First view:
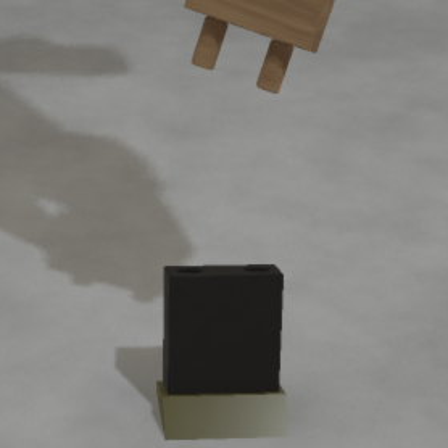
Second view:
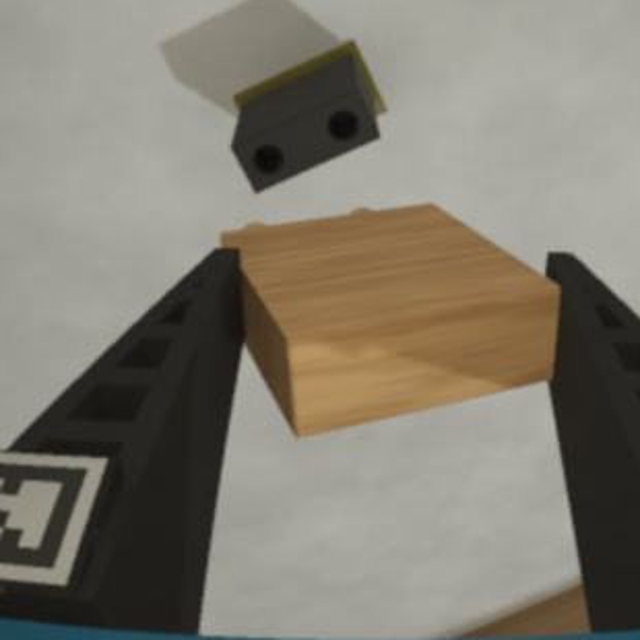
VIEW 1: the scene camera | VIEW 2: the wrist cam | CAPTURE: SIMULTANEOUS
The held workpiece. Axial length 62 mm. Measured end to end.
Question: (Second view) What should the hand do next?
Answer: Swing the held workpiece's tail end 16° left and 8° to the far side, pivoting on its tip. Roll it 24° counterclockwise, as seen from its tail end. Move the held workpiece 0.1 cm left and 0.2 cm to the far side. Then push it straight in.
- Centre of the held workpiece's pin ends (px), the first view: (233, 78)
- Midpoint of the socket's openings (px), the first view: (223, 269)
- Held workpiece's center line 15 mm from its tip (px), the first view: (250, 30)
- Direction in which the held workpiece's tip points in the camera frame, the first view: [-0.31, 0.88, 0.35]
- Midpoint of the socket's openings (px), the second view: (305, 142)
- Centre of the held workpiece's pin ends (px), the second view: (308, 231)
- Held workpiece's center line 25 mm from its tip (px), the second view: (348, 273)
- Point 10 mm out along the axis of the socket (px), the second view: (304, 156)
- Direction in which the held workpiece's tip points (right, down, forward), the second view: [-0.47, -0.35, 0.81]
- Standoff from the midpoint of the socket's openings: 5.9 cm
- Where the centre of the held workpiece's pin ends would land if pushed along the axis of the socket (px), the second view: (310, 134)
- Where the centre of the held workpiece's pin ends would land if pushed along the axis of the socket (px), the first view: (229, 268)
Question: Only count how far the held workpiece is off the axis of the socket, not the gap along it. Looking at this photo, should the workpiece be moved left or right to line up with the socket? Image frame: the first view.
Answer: It should be moved left.
